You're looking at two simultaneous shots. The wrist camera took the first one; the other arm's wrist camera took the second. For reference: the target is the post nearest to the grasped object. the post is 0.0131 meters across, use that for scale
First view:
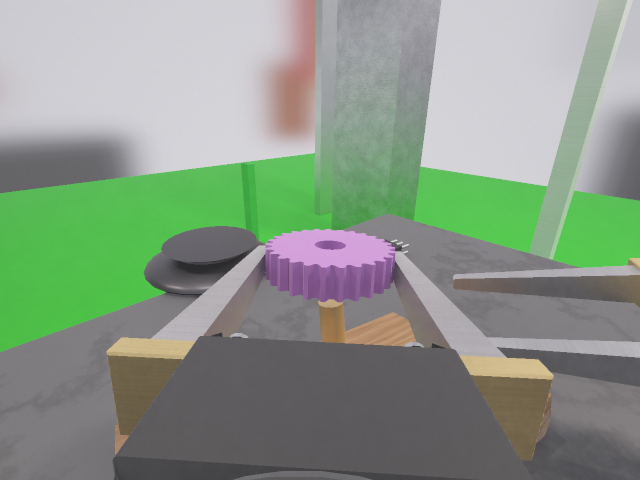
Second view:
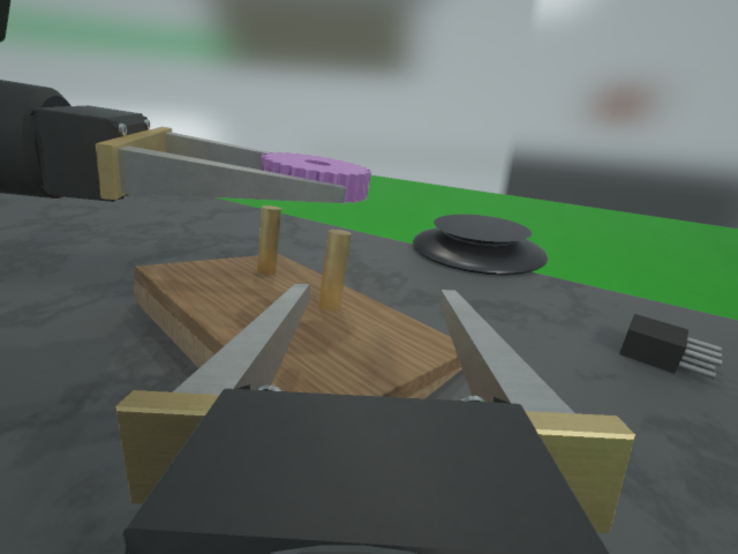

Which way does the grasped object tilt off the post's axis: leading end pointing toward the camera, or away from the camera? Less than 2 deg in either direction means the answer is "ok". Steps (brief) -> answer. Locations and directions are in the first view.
If it were straight, the grasped object would be seen about 69° from end-on
It's seen about 68° from end-on
Its back end leans 69 - 68 = 1° toward the camera, so its leading end points away from the camera
Answer: ok

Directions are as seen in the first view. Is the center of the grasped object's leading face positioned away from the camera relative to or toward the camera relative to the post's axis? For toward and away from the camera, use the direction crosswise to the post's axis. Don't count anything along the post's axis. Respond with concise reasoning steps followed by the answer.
The first view: leading end at [329, 273], post at [330, 301]
The second view: leading end at [314, 188], post at [339, 232]
Let g be the gap along the axis, d the offset away from the first view's camera, and s the offset to the right in the first view
s ≈ 0.1 mm
In the first view it looks 12.6 mm out along the axis: 0.9 g + 0.43 d = 12.6
In the second view it looks -16.5 mm across the axis (right is positive): 0.98 d + 0.21 s = -16.5
Solving: g = 22.1 mm, d = -16.9 mm
Answer: toward

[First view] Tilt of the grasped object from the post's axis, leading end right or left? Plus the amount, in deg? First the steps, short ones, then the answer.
Leading end at [329, 273]
10 mm back along its center line: [329, 253]
If it were straight, that would be at [327, 253]
The difference has a component of 2.3 px right
At about 2.23 px/mm, that's 2.3 / 2.23 = 1.0 mm
Its back end leans asin(1.0 / 10) = 6° that way, so its leading end points left
Answer: left, 6 deg
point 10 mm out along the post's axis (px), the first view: [329, 284]
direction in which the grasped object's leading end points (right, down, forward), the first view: [-0.03, 0.96, 0.27]
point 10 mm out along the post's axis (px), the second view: [342, 214]
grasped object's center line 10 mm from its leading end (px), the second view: [316, 170]
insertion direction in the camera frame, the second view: [-0.15, 0.94, 0.29]
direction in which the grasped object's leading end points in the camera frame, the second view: [-0.16, 0.91, 0.39]
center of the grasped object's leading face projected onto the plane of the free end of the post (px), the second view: [310, 229]
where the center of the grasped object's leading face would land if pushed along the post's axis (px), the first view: [332, 317]
